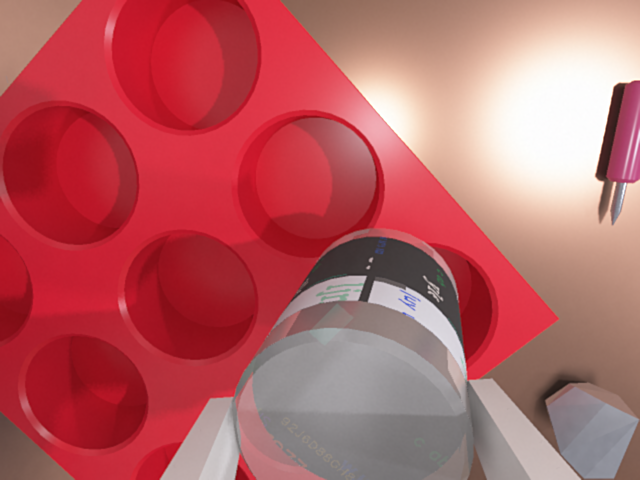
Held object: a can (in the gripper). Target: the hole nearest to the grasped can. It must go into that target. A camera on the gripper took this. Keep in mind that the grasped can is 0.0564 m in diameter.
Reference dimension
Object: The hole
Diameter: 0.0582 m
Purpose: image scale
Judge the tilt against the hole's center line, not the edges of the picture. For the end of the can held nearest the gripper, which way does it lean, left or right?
left
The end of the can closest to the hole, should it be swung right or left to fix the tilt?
It should be swung left.
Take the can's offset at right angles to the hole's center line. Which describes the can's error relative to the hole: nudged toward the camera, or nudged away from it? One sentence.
It's nudged toward the camera.
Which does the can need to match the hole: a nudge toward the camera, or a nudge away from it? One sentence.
It needs a nudge away from the camera.
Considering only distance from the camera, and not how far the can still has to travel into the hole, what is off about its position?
It is too close to the camera
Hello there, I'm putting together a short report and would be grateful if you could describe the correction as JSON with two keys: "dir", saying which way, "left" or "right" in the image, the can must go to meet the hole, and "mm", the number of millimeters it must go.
{"dir": "right", "mm": 14}
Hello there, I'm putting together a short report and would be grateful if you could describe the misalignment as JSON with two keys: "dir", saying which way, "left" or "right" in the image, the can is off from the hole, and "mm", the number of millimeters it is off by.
{"dir": "left", "mm": 14}
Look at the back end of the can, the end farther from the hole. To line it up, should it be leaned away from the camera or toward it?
Toward it
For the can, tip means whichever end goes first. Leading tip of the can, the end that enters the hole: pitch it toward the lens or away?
Away
